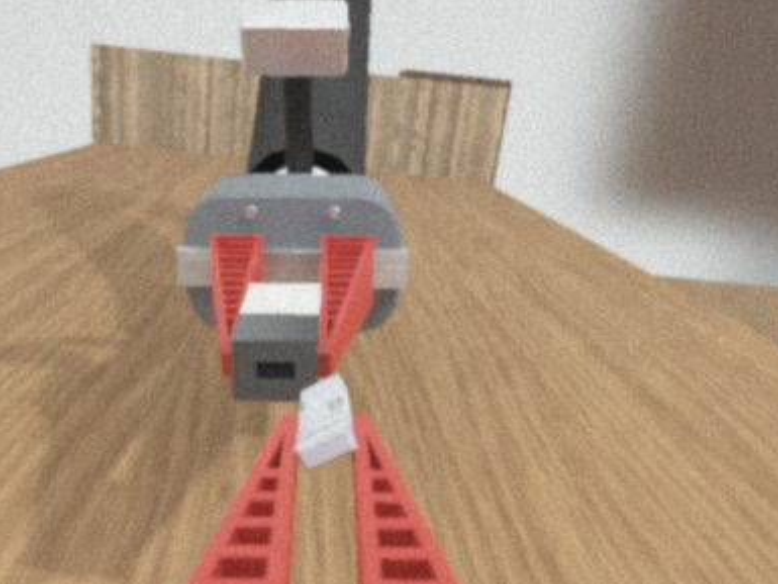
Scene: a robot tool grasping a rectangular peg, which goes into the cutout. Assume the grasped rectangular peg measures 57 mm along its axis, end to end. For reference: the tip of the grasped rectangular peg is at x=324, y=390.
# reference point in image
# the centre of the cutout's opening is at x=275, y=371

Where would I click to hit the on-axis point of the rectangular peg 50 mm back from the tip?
x=325, y=439
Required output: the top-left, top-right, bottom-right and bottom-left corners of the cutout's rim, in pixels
x=255, y=362, x=294, y=362, x=295, y=380, x=255, y=380
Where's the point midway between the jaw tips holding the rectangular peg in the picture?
x=325, y=429
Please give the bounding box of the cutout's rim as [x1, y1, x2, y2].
[255, 362, 295, 380]
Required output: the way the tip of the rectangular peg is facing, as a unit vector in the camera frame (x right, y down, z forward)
[-0.01, -0.20, 0.98]
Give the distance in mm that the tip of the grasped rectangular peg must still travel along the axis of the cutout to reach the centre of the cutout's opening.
11.1 mm
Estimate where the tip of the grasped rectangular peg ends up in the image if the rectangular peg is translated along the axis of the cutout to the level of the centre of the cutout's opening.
x=324, y=374
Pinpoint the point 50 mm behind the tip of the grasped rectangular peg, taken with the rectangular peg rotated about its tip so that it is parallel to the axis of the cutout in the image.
x=323, y=488
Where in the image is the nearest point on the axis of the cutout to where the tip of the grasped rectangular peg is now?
x=272, y=387
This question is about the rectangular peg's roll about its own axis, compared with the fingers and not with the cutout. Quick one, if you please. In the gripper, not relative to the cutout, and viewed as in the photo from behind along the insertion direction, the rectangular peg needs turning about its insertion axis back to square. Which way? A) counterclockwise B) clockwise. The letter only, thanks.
B
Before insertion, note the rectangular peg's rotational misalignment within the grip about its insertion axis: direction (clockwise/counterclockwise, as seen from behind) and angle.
Counterclockwise, 26.2°
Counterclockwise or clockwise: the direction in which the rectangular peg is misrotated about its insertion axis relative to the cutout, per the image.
counterclockwise
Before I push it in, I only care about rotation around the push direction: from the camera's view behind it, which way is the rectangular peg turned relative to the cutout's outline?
Counterclockwise
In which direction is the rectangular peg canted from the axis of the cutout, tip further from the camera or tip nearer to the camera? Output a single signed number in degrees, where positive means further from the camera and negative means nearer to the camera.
+12.0
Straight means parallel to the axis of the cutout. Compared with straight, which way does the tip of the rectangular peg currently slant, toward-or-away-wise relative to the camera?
Away from the camera
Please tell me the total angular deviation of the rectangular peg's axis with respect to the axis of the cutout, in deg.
12.0 deg
